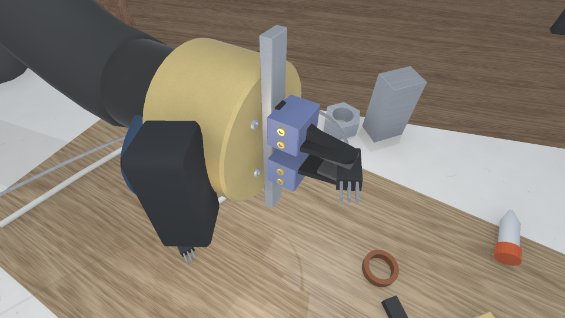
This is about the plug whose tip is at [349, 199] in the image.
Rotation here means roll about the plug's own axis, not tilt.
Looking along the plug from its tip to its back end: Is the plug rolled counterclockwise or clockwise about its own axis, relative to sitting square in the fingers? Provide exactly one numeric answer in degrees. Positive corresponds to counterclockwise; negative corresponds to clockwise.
7
